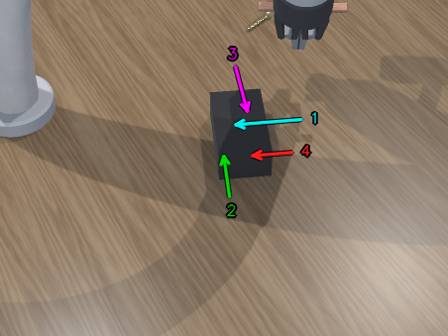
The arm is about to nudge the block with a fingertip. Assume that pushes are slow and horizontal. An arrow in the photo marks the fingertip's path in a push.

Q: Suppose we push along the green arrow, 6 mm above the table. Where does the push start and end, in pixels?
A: From (229, 196) to (223, 156)

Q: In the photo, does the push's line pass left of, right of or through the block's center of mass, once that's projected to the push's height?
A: Left of it

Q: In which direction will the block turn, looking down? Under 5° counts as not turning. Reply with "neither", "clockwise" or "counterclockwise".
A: clockwise
